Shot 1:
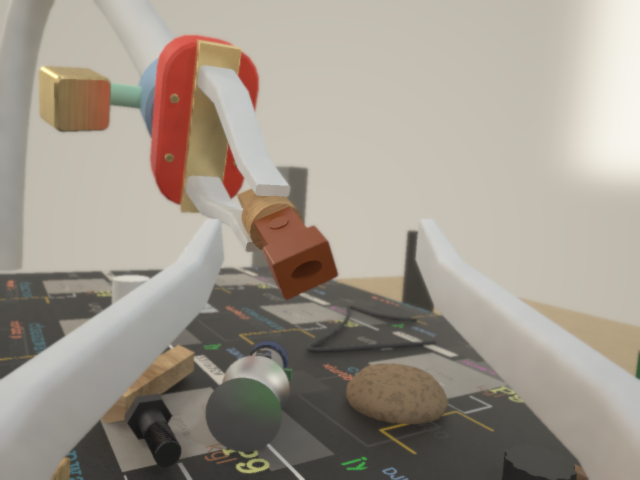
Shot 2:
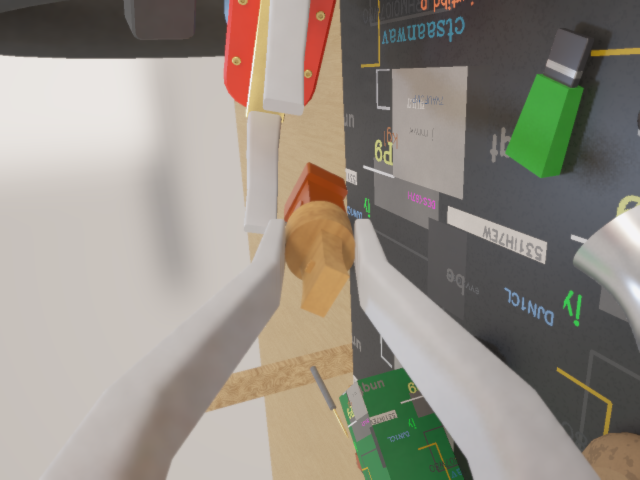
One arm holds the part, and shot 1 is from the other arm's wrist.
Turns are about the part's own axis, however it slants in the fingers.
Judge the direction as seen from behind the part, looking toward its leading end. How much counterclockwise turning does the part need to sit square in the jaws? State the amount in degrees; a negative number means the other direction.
28
